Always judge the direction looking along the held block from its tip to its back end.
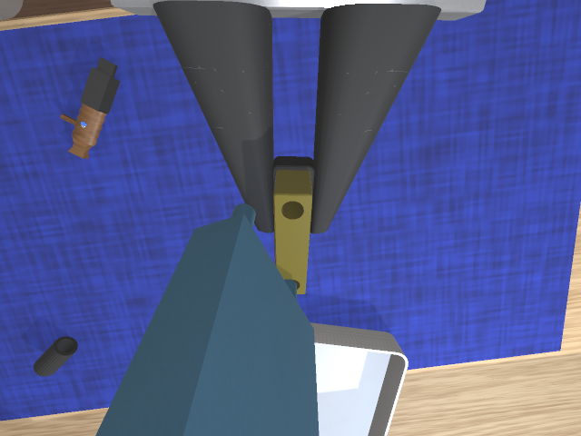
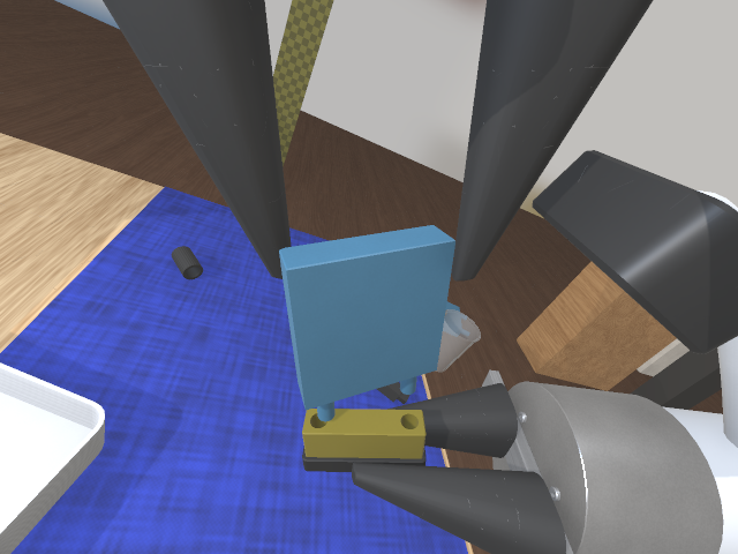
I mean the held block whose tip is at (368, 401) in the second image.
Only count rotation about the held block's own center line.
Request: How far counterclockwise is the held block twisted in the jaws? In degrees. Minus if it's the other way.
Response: -22
